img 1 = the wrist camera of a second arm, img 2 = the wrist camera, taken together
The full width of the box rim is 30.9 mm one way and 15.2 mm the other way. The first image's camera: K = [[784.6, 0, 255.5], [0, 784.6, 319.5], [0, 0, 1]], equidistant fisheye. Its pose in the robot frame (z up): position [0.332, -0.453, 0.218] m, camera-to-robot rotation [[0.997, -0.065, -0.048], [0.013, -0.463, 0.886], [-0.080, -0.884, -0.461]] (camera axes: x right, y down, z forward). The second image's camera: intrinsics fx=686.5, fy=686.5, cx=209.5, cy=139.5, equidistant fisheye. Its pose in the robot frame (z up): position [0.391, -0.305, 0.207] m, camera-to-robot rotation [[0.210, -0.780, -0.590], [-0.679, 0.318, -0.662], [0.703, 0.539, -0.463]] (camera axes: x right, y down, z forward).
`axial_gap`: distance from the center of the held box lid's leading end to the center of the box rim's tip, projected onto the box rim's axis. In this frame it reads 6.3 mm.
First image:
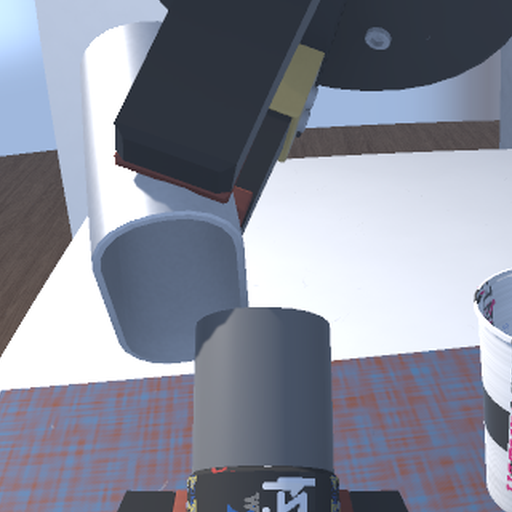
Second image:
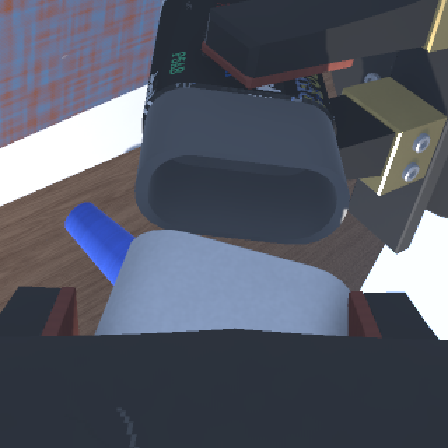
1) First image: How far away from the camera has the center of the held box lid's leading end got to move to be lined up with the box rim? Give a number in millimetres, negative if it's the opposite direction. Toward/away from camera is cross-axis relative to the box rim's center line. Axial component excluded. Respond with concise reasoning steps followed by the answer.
The first image: leading end at (176, 299), box rim at (262, 350)
The second image: leading end at (239, 283), box rim at (243, 199)
Let g be the gap along the axis, d the offset away from the first image's camera, and s the offset to the right in the first image
s ≈ -10.7 mm
In the first image it looks 6.4 mm out along the axis: 0.96 g - 0.29 d - 0.02 s = 6.4
In the second image it looks -1.1 mm across the axis (right is positive): -0.99 d + 0.16 s = -1.1
Solving: g = 6.3 mm, d = -0.6 mm
=> 0.6

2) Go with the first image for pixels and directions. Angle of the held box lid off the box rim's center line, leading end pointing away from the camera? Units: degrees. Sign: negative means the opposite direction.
-12

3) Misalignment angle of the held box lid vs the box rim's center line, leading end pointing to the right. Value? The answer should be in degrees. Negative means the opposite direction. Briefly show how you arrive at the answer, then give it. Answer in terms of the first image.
Leading end at (176, 299)
10 mm back along its center line: (167, 236)
If it were straight, that would be at (179, 227)
The difference has a component of 12.9 px to the left
At about 7.63 px/mm, that's 12.9 / 7.63 = 1.7 mm
Its back end leans asin(1.7 / 10) = 10° that way, so its leading end points to the right
=> 10

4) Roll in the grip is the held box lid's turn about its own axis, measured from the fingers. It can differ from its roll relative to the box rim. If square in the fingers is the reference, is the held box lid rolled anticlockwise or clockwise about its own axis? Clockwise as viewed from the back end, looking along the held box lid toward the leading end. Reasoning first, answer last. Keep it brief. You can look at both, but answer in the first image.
Across its leading end, its midline runs from (106, 311) to (247, 287)
Square in the fingers, that would run from (105, 306) to (247, 292)
So it's rolled about 7° clockwise
=> Clockwise

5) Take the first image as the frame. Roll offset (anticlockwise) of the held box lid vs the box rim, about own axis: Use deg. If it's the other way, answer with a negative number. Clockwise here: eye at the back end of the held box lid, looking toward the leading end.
-1

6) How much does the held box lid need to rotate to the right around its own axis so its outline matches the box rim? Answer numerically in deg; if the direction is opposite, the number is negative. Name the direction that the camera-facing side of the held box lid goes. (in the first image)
1
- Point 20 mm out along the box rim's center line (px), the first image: (261, 205)
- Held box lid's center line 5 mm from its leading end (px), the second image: (231, 311)
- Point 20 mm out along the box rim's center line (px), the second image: (247, 304)
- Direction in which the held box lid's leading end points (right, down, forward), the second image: [0.23, -0.66, 0.71]
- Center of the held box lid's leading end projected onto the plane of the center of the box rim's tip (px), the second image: (238, 253)
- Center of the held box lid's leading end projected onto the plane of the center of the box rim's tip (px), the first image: (175, 347)

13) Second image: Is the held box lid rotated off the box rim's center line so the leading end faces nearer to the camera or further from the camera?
Nearer

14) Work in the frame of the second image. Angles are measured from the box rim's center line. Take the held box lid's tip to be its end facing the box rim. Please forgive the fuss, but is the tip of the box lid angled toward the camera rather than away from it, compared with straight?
Yes
